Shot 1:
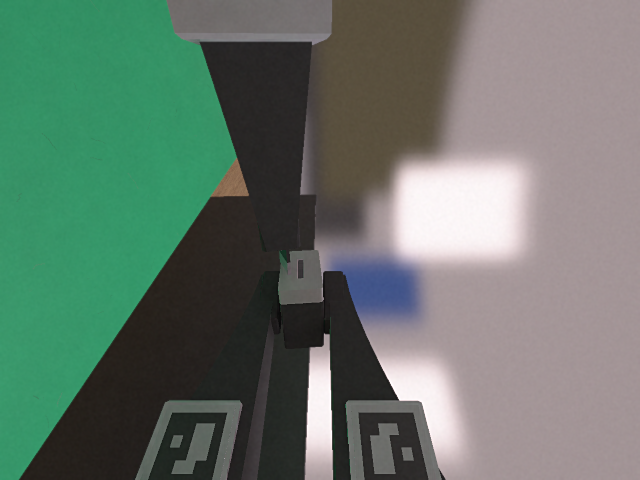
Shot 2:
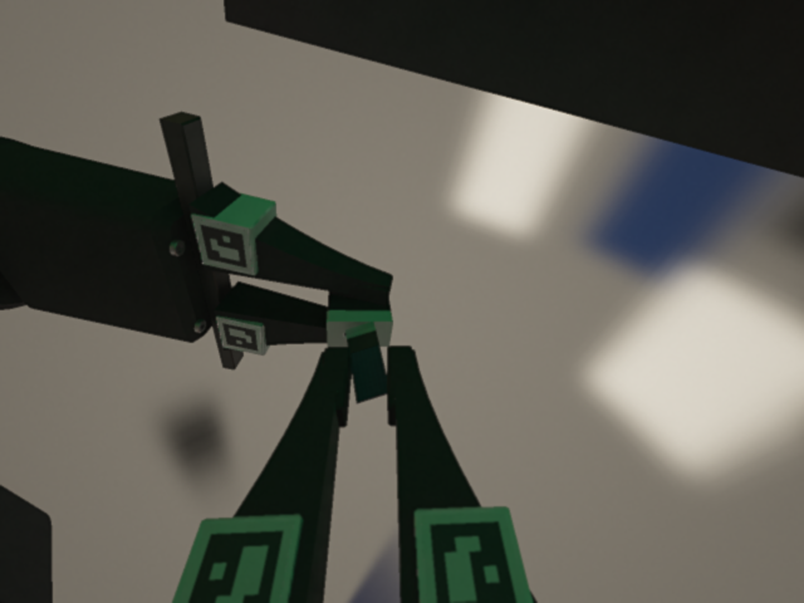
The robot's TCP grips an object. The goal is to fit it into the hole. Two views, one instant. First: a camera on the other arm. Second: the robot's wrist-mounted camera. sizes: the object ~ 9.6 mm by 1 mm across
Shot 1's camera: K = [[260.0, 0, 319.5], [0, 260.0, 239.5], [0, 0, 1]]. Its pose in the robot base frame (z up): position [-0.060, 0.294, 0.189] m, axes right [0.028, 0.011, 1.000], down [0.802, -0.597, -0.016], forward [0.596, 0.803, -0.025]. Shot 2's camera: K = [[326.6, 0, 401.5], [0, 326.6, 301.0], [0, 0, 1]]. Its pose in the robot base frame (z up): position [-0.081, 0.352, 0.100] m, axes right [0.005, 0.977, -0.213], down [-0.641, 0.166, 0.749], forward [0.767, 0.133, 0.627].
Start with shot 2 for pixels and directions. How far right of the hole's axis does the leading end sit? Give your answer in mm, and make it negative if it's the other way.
+0.2
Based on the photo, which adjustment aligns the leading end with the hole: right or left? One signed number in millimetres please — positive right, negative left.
-0.2
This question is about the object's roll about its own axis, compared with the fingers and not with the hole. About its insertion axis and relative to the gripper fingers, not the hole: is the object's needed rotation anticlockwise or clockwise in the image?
clockwise
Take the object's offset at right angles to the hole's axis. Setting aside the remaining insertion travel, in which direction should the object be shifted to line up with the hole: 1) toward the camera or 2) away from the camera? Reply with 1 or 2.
2
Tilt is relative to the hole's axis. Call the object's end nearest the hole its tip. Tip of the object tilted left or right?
Left
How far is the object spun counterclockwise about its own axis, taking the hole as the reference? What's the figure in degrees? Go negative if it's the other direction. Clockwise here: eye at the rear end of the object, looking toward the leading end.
+19
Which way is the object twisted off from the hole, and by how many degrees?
Counterclockwise, 19°
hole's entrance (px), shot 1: [300, 268]
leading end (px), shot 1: [285, 267]
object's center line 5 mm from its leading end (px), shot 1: [284, 253]
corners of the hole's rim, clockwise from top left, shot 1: [298, 259], [302, 259], [303, 277], [297, 277]
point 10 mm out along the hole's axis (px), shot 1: [298, 240]
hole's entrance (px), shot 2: [359, 334]
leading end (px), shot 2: [359, 326]
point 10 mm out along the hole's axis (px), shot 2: [361, 358]
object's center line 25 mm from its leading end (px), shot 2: [372, 393]
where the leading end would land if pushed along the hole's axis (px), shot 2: [359, 324]
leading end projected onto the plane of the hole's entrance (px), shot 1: [285, 269]
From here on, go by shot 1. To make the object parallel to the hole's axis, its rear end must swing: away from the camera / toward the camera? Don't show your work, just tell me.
toward
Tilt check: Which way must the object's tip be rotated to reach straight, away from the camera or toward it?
The tip must be rotated 6° away from the camera.
